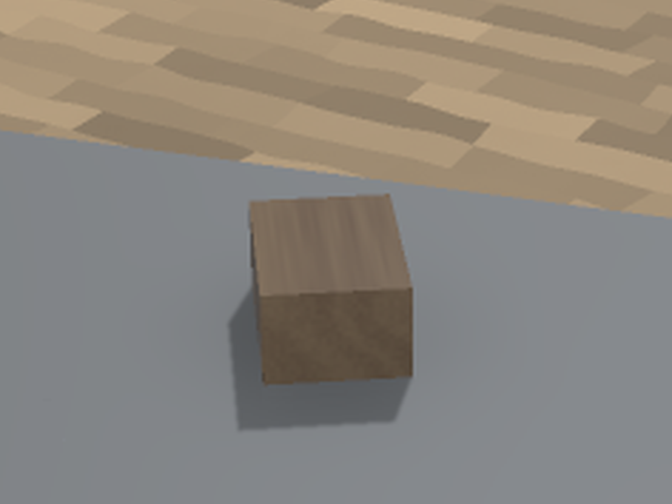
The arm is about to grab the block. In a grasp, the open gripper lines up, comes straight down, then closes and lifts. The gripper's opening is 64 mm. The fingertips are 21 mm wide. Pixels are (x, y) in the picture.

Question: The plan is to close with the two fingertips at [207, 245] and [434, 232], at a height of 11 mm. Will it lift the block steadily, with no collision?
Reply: Yes.
